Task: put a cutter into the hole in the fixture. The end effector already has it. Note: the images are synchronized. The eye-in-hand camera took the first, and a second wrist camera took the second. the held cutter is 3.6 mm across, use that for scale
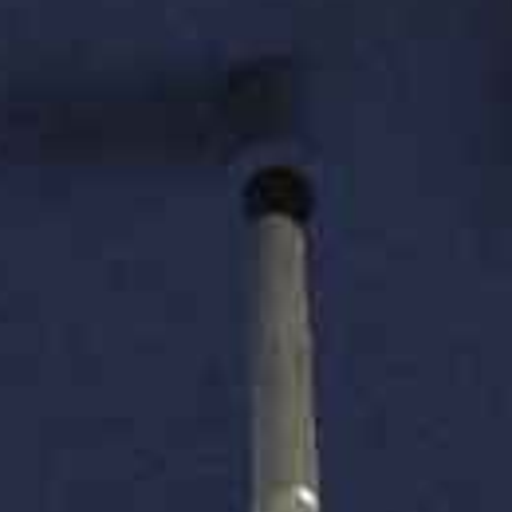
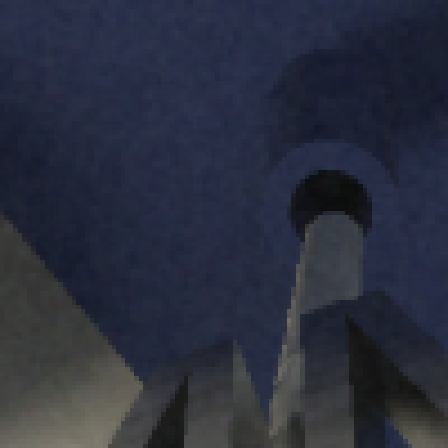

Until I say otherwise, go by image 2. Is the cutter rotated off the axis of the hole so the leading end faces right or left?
right
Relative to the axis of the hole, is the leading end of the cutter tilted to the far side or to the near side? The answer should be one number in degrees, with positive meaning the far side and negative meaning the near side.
7
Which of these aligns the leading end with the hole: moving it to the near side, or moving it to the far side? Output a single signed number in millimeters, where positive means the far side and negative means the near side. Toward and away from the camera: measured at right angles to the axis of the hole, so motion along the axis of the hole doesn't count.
0.2
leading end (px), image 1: (274, 235)
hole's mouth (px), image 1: (276, 201)
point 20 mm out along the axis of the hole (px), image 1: (283, 342)
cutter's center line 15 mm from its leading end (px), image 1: (280, 377)
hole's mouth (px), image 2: (331, 212)
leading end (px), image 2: (334, 242)
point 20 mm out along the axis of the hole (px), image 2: (334, 362)
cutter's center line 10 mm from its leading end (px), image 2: (327, 291)
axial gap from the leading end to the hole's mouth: 5.1 mm
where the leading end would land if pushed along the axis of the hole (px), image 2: (333, 208)
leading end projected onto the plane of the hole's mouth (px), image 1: (273, 203)
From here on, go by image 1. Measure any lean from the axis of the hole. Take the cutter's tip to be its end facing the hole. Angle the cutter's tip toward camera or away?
away
